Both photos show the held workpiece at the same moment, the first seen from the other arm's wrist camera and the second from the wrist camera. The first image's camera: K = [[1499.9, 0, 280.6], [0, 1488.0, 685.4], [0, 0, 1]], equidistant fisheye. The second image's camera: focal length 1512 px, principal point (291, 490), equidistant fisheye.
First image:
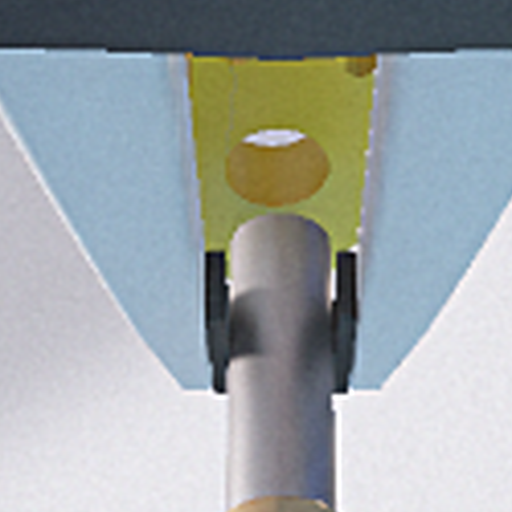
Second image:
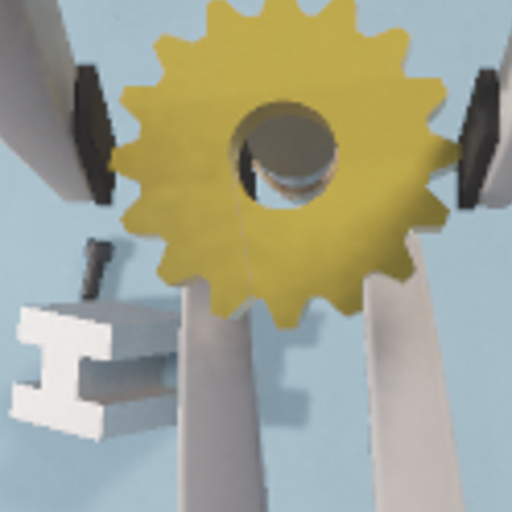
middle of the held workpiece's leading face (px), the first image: (276, 169)
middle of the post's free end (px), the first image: (281, 245)
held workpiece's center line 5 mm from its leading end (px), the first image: (275, 137)
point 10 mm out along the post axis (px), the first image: (281, 174)
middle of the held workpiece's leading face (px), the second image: (289, 165)
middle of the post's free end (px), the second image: (292, 133)
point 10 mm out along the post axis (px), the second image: (290, 127)
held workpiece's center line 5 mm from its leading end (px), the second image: (286, 160)
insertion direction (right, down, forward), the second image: [0.02, -0.18, 0.98]
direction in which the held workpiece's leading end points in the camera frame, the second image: [0.06, -0.11, 0.99]
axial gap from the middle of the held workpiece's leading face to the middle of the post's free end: 7 mm
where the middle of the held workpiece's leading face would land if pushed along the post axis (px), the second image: (291, 168)
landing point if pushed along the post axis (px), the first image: (276, 220)
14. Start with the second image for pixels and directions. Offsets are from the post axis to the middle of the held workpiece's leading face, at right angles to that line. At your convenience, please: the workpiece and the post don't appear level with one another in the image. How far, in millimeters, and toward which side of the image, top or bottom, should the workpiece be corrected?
Toward the top, 4 mm
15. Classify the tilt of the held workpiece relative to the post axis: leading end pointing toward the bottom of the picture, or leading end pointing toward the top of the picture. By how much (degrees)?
down, 3.8 deg
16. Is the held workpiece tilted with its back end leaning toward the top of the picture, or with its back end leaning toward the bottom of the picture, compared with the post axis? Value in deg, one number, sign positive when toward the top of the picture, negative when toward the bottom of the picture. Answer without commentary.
3.8
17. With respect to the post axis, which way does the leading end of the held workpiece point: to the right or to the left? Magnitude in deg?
right, 2.5 deg
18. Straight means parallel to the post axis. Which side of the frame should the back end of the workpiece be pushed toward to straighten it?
Right
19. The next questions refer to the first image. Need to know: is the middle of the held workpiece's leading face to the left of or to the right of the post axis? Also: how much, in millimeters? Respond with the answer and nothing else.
0 mm
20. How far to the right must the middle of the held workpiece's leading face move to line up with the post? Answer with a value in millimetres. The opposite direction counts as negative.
0
